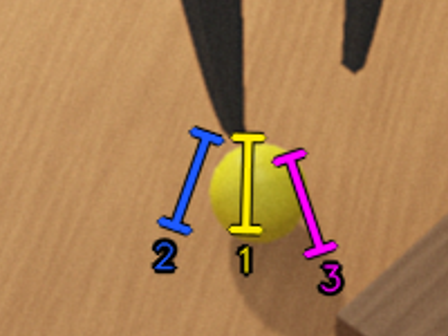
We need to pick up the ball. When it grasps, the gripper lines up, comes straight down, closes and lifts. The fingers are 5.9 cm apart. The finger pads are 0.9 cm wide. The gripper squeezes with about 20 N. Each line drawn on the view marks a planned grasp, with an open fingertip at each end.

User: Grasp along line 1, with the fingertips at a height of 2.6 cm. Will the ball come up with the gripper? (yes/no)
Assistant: yes
